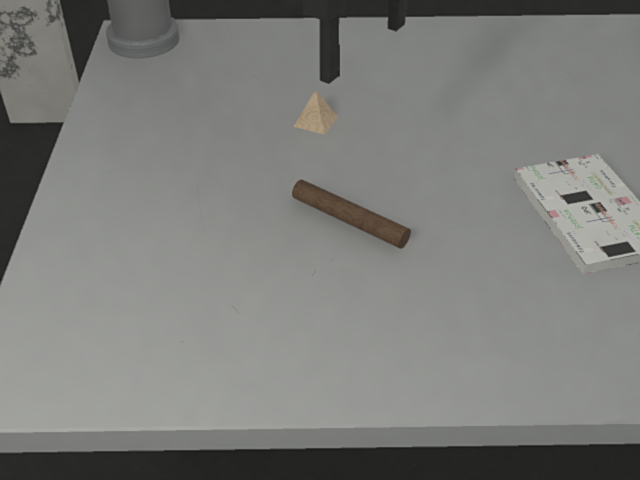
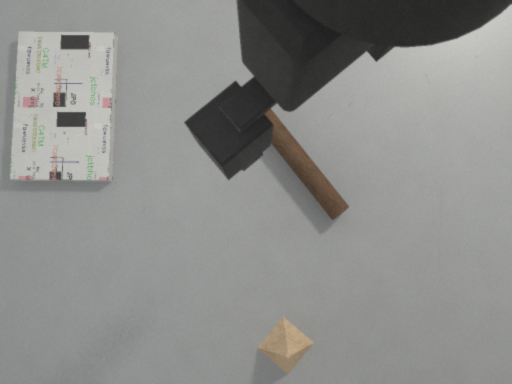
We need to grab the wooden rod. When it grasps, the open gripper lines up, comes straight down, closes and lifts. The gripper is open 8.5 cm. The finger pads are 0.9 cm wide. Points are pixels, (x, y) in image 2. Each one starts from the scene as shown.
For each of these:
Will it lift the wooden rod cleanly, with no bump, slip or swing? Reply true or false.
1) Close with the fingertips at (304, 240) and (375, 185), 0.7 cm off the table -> true
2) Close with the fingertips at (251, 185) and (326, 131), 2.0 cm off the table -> false
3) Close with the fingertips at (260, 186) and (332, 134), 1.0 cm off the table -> true
